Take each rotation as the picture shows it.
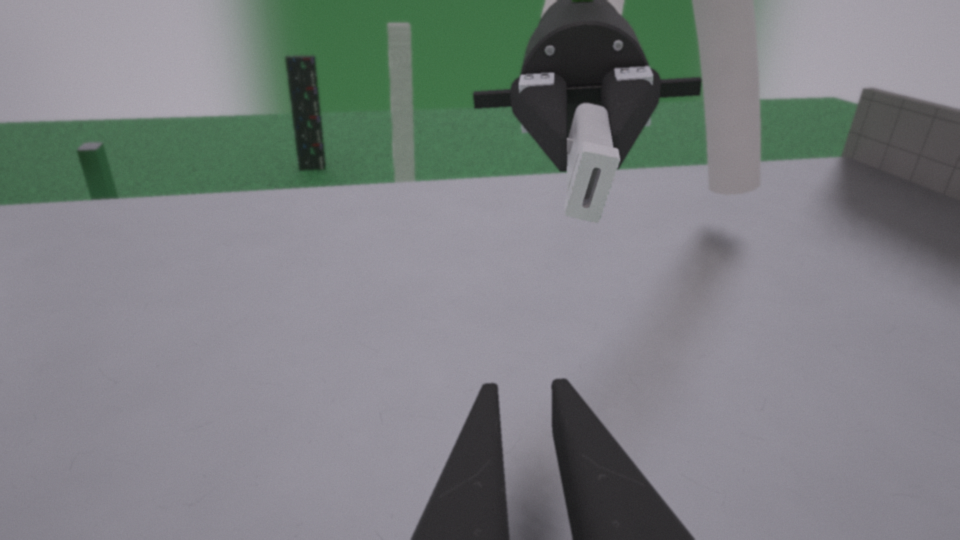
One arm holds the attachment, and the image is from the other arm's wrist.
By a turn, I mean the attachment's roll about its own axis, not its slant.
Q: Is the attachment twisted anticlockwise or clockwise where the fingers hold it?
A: clockwise
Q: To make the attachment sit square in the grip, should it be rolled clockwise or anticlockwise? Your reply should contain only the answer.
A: anticlockwise
